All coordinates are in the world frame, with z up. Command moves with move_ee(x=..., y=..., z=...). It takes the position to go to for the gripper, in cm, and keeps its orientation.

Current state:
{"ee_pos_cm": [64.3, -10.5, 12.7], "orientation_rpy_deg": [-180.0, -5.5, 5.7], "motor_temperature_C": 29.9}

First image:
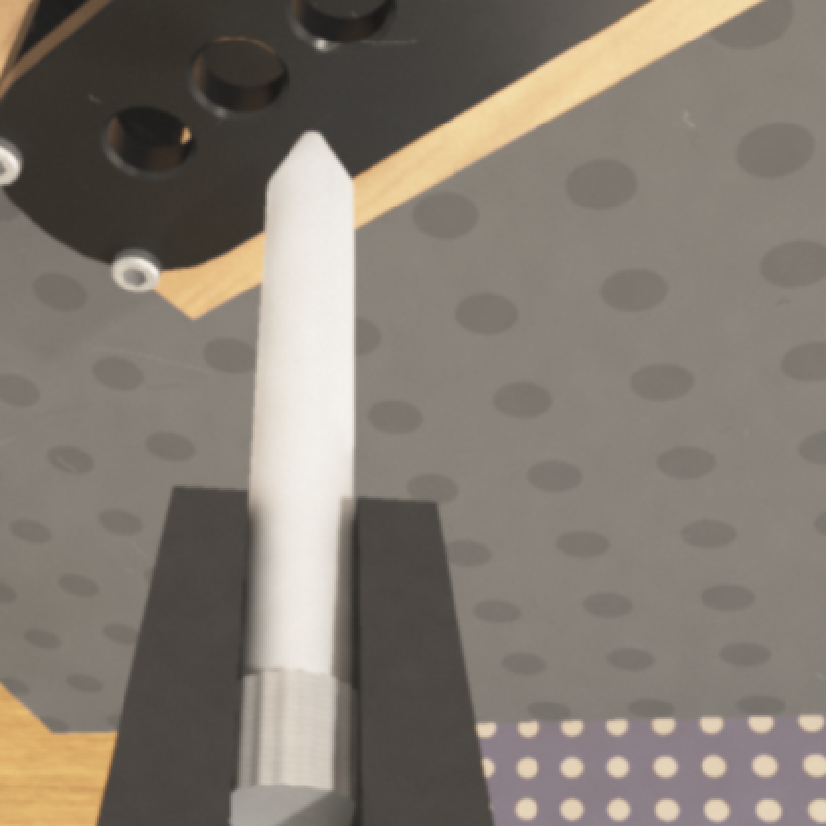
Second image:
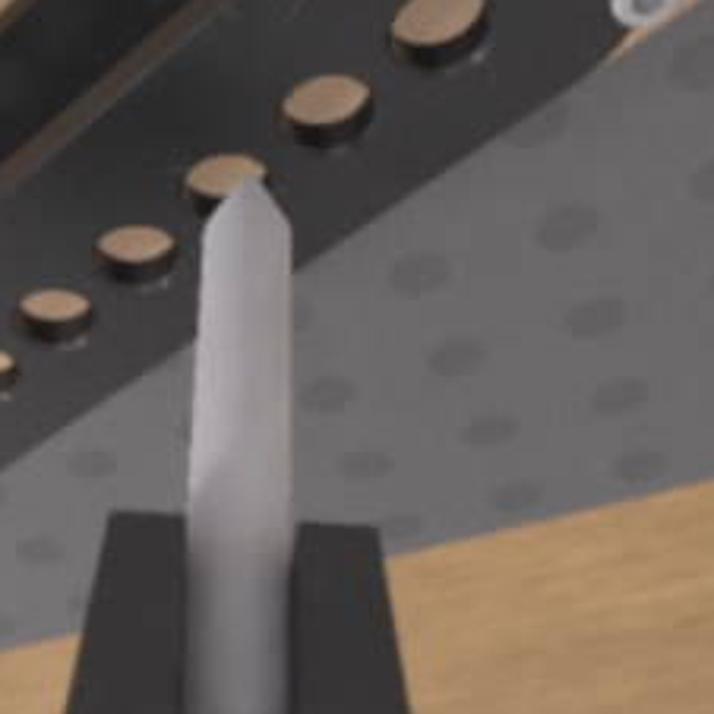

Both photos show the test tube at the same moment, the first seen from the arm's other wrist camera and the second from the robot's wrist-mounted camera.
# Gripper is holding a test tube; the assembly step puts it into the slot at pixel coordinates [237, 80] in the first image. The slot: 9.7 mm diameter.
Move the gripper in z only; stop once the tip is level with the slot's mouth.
move_ee(x=64.3, y=-10.5, z=11.8)
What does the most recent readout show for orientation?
[-180.0, -5.5, 5.7]
